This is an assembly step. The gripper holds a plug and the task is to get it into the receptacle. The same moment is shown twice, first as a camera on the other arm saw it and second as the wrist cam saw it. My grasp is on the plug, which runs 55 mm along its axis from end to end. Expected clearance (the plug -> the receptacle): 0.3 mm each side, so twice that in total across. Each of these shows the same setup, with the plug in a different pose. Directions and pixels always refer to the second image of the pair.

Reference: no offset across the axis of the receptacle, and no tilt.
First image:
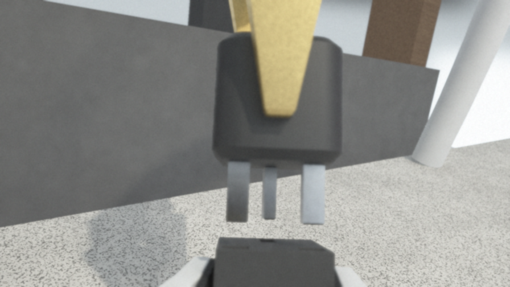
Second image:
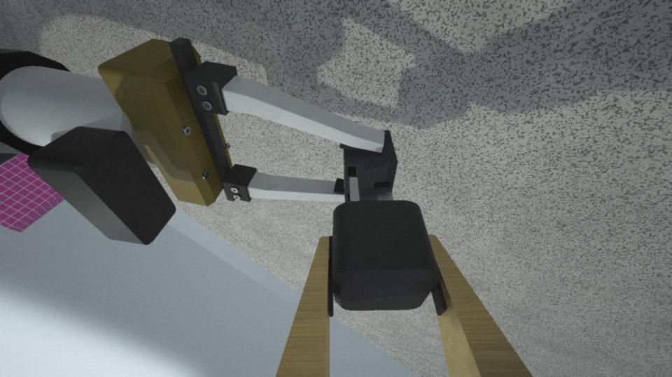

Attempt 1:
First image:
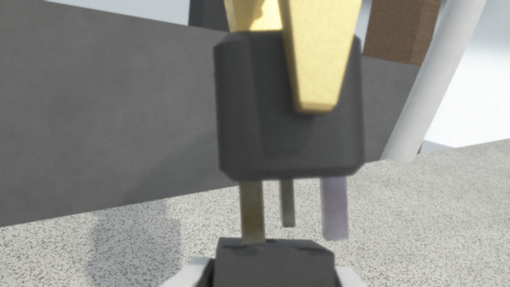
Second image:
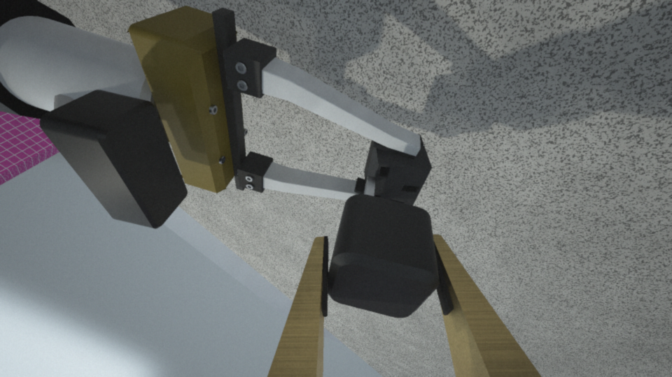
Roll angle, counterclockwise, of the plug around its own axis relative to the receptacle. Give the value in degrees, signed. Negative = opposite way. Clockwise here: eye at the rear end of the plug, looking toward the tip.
-3
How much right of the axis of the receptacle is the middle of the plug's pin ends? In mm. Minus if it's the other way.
-8.5
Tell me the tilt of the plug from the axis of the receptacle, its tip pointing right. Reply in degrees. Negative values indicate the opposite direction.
7
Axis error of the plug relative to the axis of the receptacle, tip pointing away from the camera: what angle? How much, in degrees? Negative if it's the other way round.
9
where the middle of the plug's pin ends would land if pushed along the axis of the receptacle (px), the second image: (381, 193)
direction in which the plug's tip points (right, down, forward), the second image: [0.18, -0.64, 0.74]

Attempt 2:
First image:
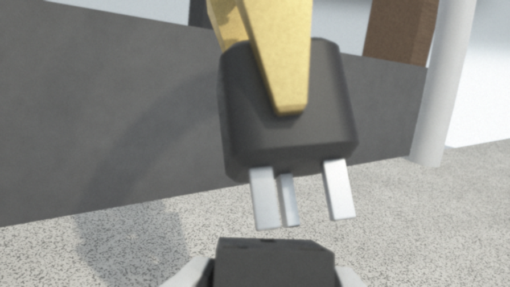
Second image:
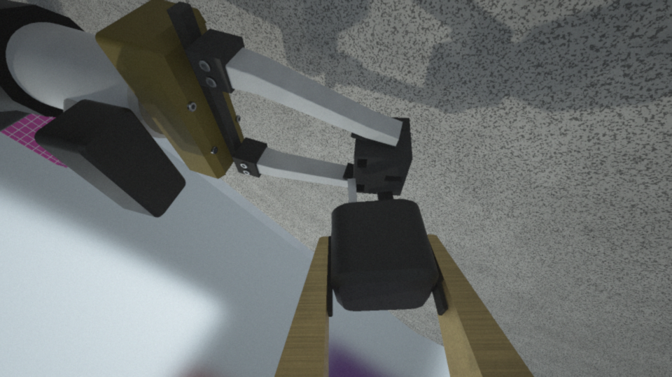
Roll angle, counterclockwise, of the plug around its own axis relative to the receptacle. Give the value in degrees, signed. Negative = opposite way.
5
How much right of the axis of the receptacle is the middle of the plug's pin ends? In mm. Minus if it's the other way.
-4.4
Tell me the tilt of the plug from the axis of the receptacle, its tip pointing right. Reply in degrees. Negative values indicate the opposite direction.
-8
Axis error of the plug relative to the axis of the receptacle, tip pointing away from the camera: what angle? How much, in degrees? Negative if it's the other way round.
9
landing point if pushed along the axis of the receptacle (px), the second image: (370, 185)
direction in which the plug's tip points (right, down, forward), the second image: [0.00, -0.74, 0.68]

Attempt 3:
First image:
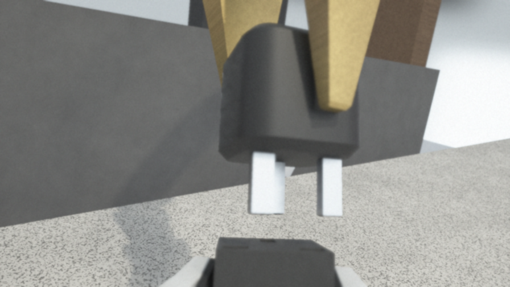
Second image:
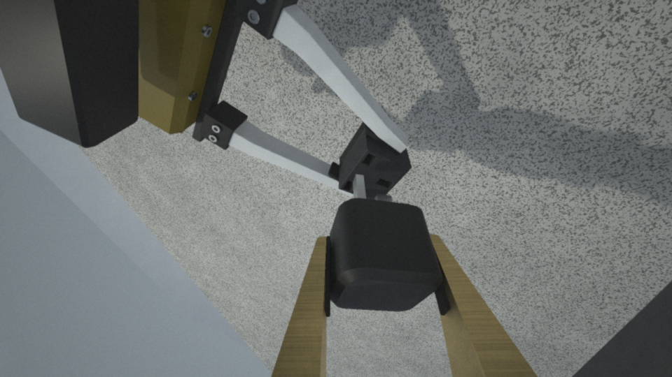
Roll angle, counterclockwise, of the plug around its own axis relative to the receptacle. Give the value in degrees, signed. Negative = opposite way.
15
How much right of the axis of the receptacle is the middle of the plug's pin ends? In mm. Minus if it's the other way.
-2.8
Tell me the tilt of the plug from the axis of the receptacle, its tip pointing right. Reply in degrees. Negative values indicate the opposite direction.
-2
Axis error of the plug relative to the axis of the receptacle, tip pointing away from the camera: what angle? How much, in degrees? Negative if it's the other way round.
-1
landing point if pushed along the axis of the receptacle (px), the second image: (368, 182)
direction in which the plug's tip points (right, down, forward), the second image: [0.00, -0.74, 0.68]

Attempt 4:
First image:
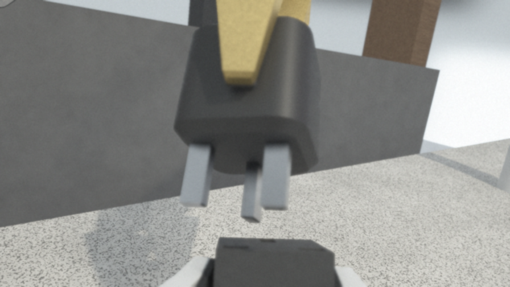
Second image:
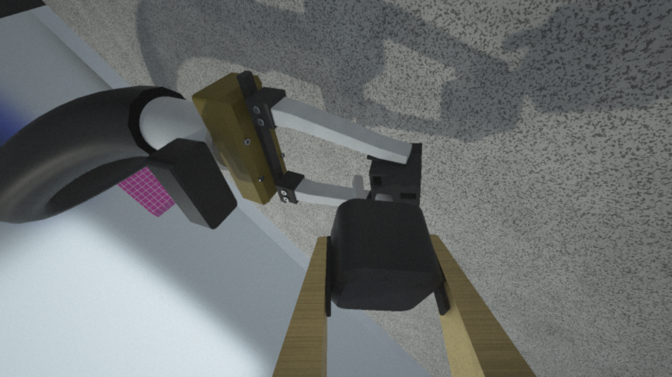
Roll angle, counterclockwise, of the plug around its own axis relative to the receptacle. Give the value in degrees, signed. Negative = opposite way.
-21
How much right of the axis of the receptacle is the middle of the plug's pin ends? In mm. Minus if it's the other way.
-13.9
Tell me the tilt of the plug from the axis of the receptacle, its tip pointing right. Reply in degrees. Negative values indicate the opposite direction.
-15
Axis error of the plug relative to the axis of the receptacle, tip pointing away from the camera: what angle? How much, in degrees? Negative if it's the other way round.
-2
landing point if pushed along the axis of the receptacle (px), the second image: (372, 183)
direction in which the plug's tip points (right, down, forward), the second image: [0.00, -0.74, 0.68]
